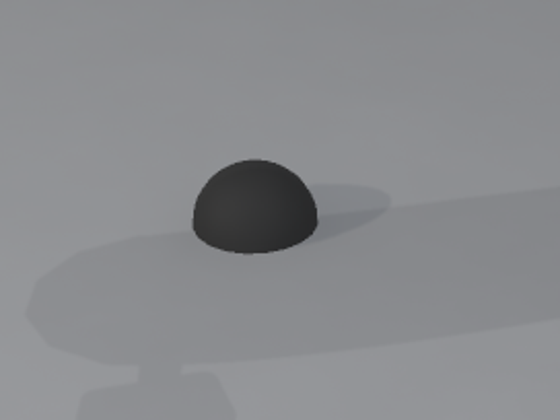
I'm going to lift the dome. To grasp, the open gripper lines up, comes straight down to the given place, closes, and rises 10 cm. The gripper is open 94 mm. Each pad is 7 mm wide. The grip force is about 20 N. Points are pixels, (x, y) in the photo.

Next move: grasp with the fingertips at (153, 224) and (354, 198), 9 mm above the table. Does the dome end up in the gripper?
Yes
